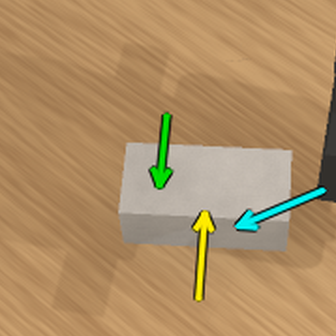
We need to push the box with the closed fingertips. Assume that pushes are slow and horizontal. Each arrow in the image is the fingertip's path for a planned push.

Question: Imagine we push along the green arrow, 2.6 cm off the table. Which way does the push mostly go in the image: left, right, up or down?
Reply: down

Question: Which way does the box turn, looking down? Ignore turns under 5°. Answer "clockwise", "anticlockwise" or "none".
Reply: anticlockwise
